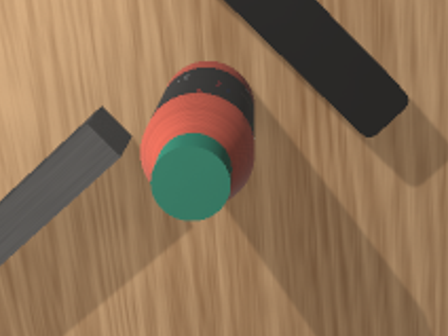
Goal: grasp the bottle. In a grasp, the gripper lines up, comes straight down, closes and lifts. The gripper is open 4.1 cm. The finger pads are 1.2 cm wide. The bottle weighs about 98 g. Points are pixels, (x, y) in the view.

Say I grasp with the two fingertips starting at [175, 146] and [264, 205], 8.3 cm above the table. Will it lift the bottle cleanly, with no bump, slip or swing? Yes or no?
No
